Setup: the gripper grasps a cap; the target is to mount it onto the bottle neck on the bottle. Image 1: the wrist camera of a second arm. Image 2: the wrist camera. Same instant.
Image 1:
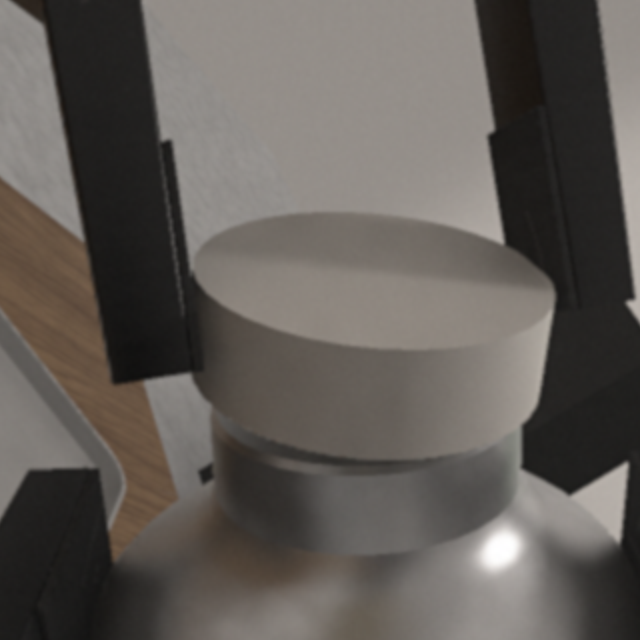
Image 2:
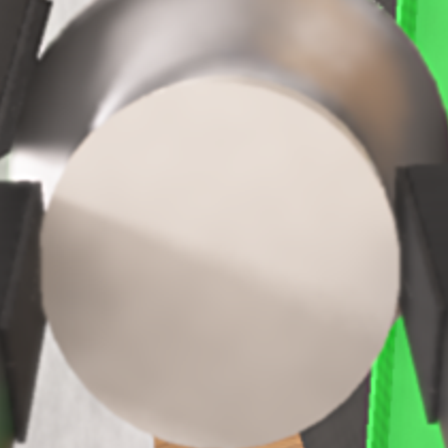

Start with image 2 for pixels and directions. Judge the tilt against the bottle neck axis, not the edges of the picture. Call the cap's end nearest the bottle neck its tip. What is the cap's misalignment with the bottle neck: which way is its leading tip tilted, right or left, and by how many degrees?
Right, 4.9 degrees

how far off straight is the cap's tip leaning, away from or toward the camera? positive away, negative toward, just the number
+6.4°

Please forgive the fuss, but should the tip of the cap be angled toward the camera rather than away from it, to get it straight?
Yes
